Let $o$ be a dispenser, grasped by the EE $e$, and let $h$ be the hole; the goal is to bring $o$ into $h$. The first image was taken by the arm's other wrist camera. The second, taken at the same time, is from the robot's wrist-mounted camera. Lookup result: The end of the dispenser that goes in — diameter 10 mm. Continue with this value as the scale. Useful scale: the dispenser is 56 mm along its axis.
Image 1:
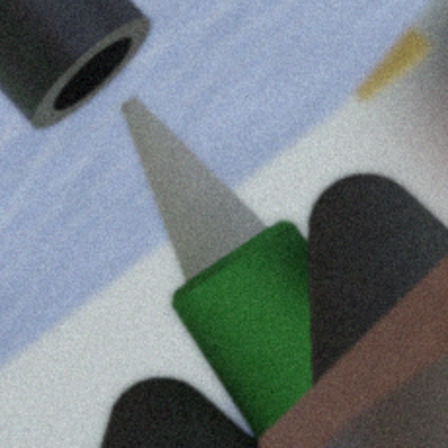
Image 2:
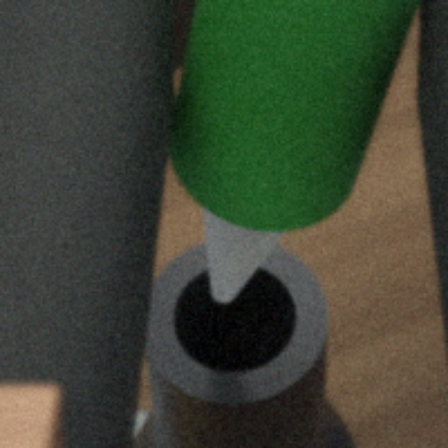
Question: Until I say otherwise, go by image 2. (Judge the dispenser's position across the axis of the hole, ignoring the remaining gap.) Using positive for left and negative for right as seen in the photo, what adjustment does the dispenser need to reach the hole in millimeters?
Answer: -0.9 mm

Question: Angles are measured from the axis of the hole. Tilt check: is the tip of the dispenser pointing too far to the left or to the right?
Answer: left

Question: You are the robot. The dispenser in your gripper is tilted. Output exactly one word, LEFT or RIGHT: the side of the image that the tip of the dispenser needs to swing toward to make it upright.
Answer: RIGHT
